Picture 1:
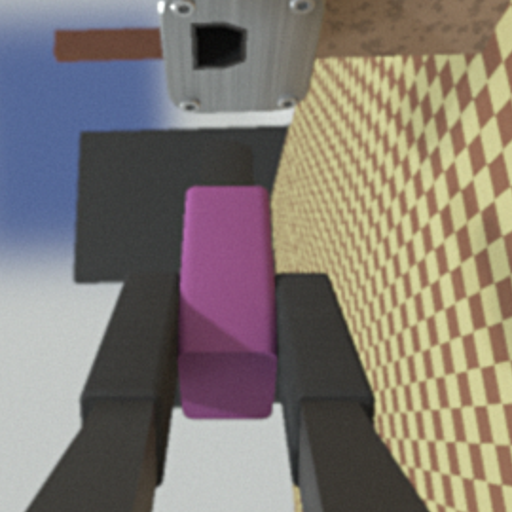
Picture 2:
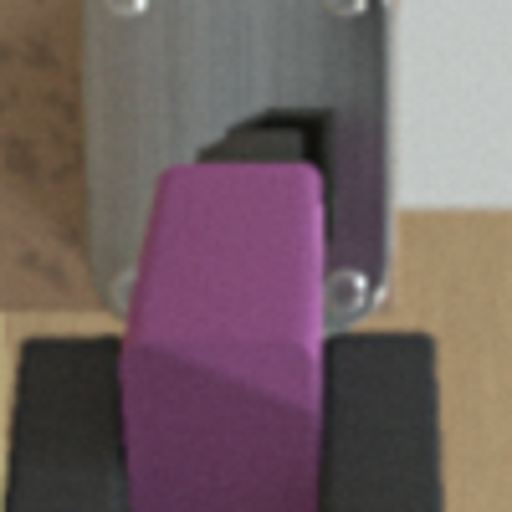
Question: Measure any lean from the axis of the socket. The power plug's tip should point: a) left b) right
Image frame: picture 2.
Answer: b
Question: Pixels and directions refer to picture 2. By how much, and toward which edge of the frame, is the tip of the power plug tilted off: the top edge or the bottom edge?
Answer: 17.5° toward the top edge
